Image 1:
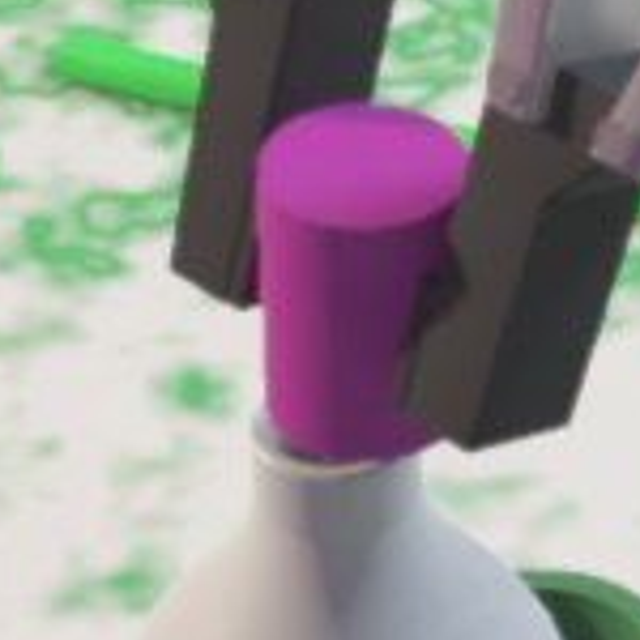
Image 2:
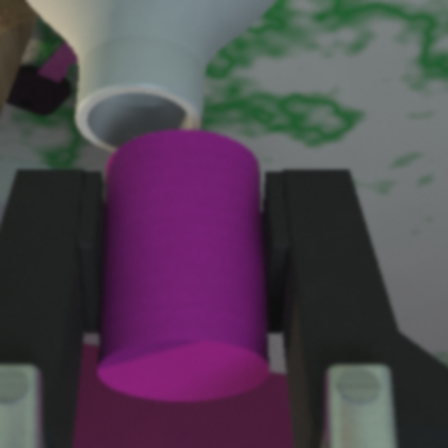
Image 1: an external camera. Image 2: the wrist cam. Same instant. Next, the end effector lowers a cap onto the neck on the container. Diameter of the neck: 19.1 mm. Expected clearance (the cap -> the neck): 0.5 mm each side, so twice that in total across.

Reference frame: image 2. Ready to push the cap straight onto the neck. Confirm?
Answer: No. Shift the cap 7 mm left and 1 mm to the near side. Then guide it straight on.

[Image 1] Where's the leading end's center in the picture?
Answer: (367, 398)

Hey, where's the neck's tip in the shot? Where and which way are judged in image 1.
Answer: (334, 422)

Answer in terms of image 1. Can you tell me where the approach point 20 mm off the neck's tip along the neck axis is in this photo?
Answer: (328, 276)

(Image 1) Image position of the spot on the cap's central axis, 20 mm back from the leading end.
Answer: (365, 250)

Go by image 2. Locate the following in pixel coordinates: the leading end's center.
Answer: (182, 171)

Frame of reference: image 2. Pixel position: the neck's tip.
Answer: (139, 123)

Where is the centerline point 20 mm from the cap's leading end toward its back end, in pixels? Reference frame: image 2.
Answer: (183, 295)

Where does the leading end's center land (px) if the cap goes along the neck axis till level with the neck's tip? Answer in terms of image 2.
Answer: (183, 128)

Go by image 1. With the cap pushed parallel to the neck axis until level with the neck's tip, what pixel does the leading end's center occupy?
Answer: (369, 453)
